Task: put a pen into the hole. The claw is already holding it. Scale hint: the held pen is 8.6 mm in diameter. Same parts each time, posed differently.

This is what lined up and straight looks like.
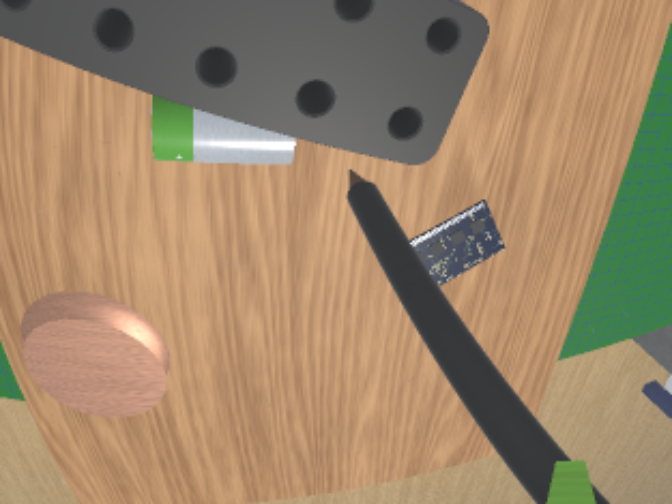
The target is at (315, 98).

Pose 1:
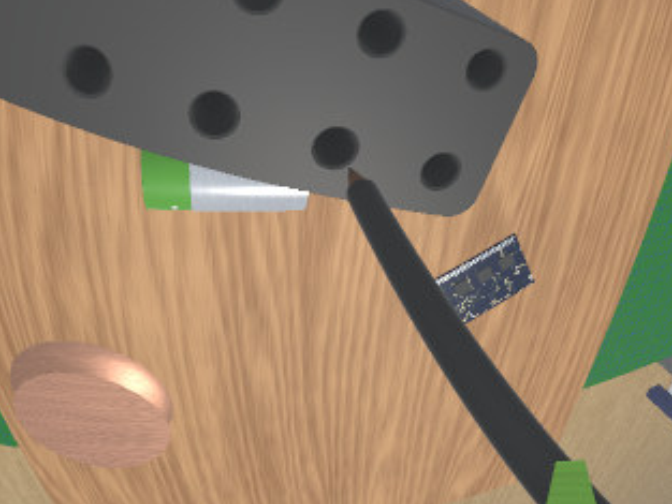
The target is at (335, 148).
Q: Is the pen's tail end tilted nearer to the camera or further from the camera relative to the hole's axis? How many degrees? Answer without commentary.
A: 0 degrees

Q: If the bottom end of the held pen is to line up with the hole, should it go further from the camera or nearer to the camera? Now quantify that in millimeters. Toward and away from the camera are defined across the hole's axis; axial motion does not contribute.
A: 1.1 mm nearer

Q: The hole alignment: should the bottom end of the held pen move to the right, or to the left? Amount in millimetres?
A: 1.0 mm left

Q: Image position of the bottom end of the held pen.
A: (349, 168)

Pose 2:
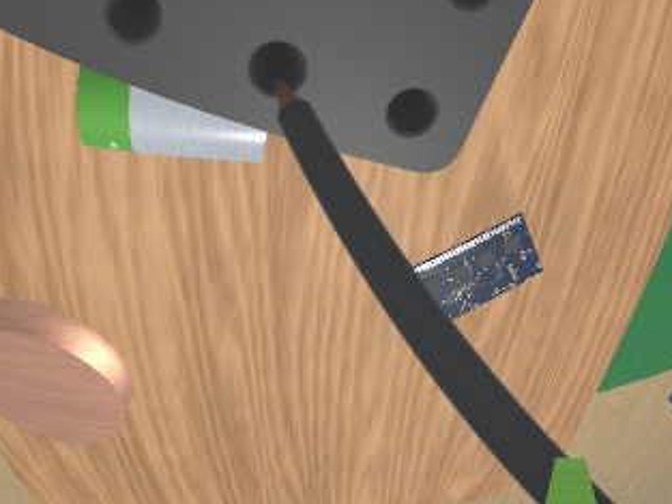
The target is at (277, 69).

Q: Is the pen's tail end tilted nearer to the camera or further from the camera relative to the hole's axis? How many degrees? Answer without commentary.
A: 18 degrees further

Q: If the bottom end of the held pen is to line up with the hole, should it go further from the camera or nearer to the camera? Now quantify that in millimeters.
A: 2.3 mm nearer

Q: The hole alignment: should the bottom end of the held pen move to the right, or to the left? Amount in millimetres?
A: 0.4 mm right

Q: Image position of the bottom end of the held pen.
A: (277, 79)

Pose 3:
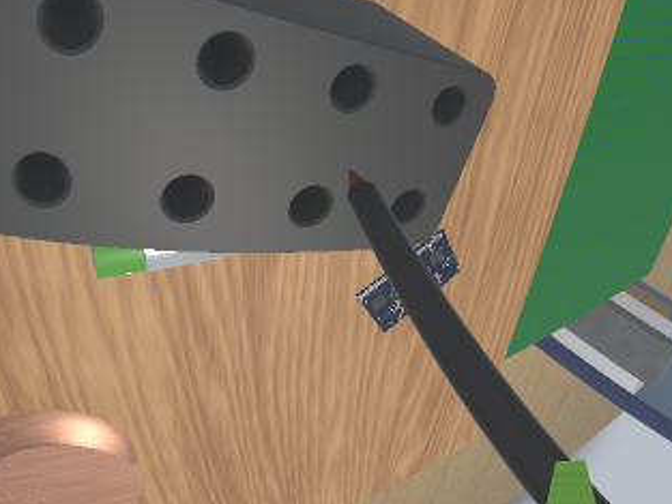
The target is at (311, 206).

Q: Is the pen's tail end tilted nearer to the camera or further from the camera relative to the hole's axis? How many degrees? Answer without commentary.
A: 12 degrees nearer

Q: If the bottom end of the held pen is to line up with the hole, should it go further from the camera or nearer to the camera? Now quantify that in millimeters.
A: 1.8 mm further

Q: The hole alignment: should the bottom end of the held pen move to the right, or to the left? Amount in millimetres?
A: 15.1 mm left

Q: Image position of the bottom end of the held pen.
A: (350, 170)

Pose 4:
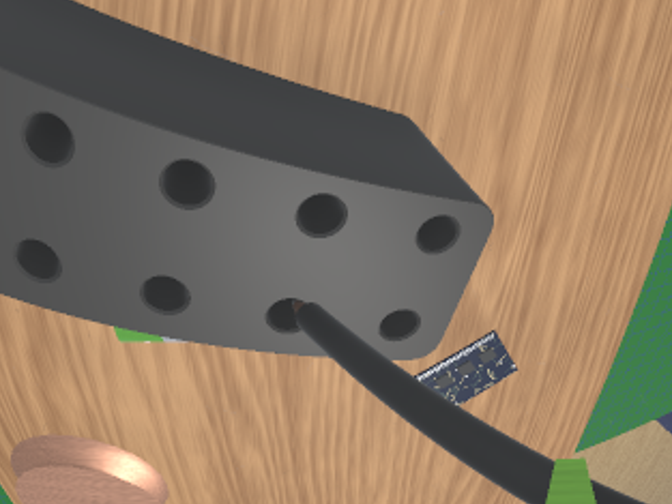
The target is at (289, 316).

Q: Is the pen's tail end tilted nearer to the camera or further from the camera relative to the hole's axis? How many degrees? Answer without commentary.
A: 18 degrees nearer

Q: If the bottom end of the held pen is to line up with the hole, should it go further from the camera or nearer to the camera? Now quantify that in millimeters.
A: 5.8 mm further

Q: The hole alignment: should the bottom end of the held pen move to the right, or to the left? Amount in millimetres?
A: 2.5 mm left

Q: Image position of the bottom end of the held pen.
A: (293, 301)

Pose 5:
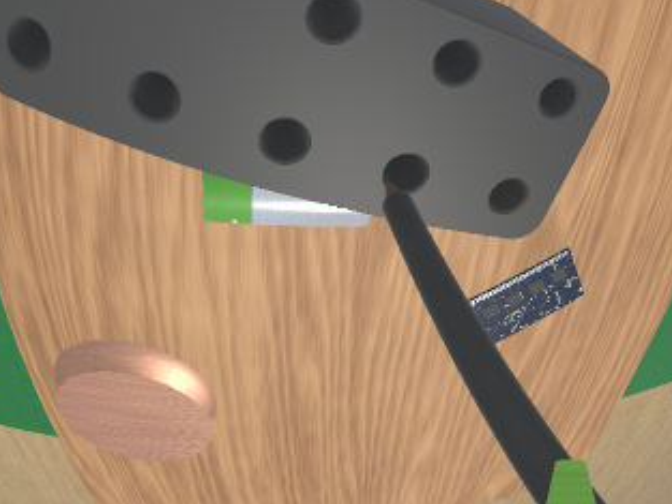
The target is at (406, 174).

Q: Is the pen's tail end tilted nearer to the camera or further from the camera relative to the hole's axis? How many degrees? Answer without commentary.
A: 4 degrees nearer

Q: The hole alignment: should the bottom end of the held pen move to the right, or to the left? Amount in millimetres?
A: 5.9 mm right

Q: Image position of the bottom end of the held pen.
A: (387, 183)

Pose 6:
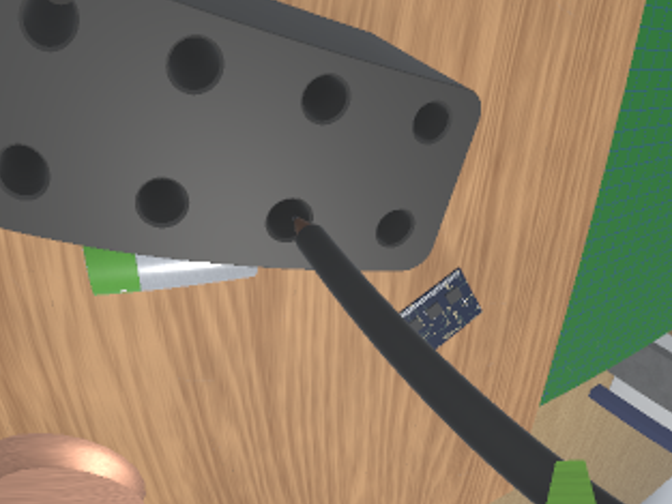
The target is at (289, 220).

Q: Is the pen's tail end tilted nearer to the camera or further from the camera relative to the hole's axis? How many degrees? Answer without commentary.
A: 4 degrees nearer

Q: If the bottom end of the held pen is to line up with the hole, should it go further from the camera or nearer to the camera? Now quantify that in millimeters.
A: 1.3 mm further

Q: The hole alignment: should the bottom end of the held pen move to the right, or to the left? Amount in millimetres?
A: 1.8 mm left

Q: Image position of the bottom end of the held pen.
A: (294, 216)

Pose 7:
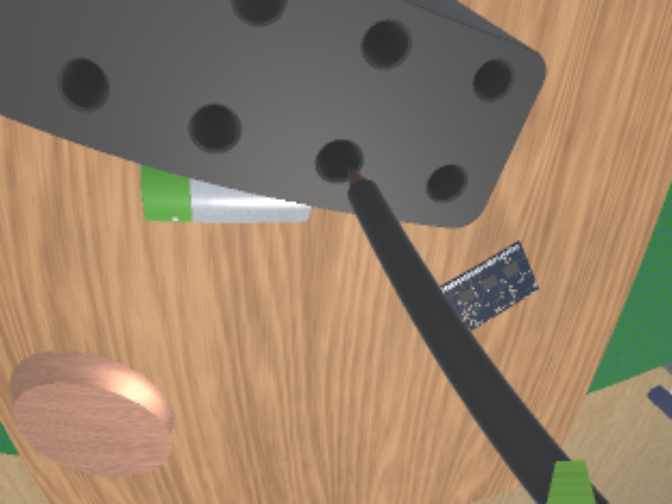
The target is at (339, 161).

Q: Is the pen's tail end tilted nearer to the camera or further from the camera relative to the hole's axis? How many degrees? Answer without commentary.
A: 0 degrees

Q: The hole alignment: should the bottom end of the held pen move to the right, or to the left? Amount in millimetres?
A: 1.9 mm left

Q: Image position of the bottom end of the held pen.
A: (350, 168)
